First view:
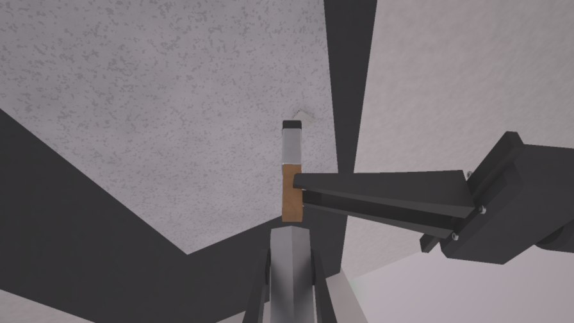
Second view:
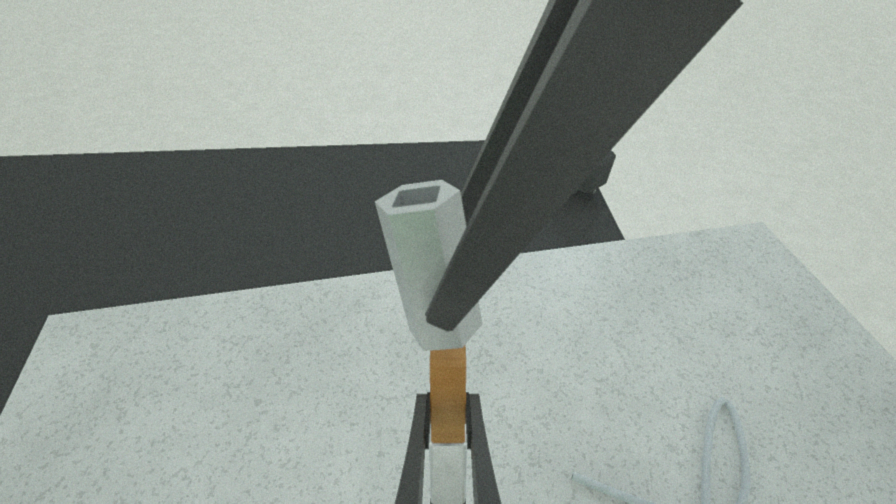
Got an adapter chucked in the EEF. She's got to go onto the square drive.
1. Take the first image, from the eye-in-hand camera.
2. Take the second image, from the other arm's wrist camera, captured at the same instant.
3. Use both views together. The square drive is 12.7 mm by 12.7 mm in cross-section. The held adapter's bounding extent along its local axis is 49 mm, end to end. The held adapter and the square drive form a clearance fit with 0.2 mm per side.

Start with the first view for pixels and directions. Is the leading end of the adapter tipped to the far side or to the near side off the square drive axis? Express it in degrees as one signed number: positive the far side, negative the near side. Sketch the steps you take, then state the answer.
If it were straight, the adapter would be seen about 63° from end-on
It's seen about 73° from end-on
Its rear end leans 73 - 63 = 10° to the far side, so its leading end points to the near side
Final answer: -10

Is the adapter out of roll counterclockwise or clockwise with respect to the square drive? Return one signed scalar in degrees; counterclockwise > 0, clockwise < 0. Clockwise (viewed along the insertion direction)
-5
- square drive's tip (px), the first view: (292, 216)
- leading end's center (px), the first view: (289, 232)
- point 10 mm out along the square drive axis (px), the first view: (292, 231)
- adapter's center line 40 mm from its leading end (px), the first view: (291, 306)
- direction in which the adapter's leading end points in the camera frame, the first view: [-0.02, -0.86, 0.51]
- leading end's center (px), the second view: (445, 328)
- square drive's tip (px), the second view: (448, 354)
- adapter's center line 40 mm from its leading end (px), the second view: (422, 224)
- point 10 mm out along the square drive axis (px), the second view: (448, 331)
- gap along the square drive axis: 10.0 mm
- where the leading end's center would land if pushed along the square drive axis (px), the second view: (445, 351)
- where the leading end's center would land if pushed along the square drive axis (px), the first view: (289, 217)
